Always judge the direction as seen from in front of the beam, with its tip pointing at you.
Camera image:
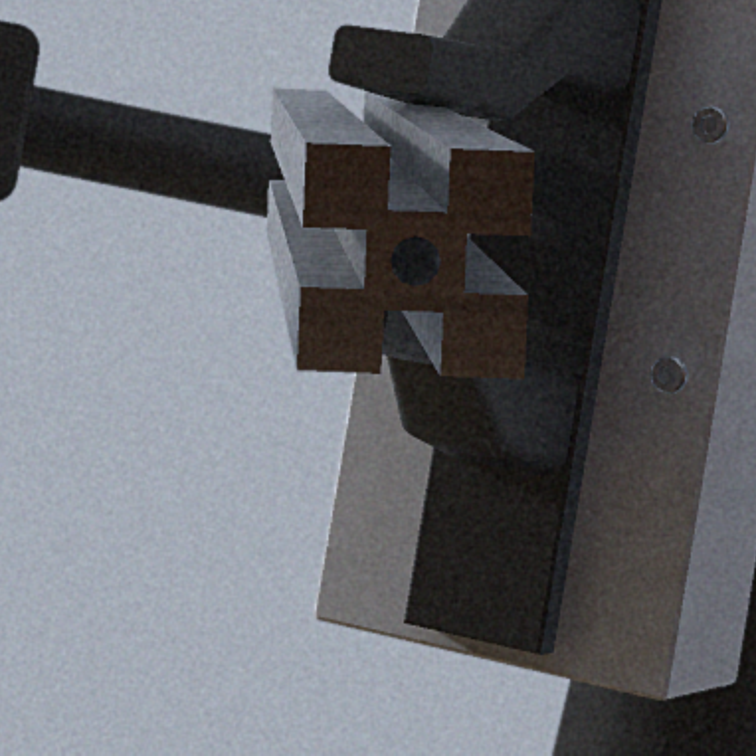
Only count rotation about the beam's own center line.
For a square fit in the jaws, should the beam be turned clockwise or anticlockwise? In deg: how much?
Clockwise, 7 degrees
